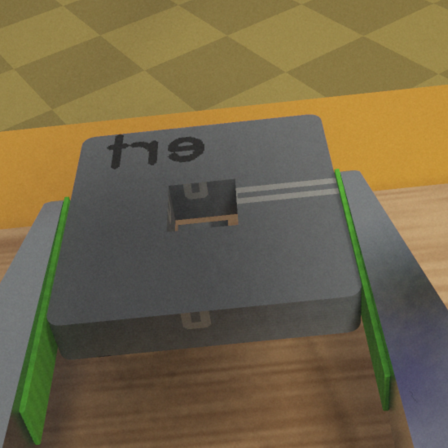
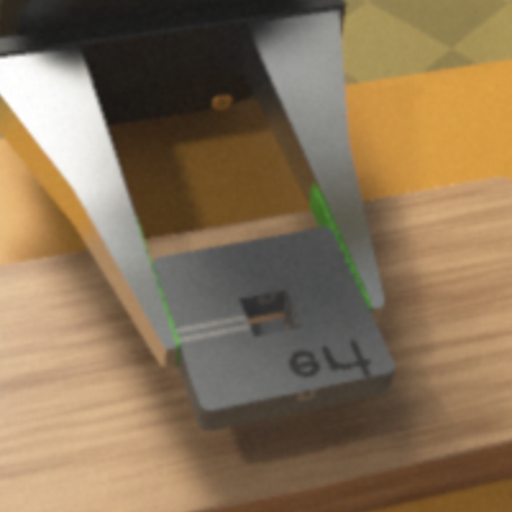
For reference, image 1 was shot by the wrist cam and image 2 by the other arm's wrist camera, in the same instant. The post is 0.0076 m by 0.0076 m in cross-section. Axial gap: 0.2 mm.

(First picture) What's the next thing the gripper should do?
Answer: It's lined up and straight, so slide it straight on.
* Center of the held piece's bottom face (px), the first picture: [207, 239]
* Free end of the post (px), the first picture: [203, 240]
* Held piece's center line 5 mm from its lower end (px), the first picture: [203, 214]
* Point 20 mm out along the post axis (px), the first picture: [184, 130]
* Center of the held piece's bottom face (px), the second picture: [267, 335]
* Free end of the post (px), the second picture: [271, 336]
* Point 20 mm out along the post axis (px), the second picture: [279, 269]
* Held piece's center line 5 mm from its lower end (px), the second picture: [269, 319]
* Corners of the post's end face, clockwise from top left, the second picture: [247, 325], [283, 318], [295, 347], [258, 354]
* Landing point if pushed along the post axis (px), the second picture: [267, 335]
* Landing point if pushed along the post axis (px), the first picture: [208, 240]
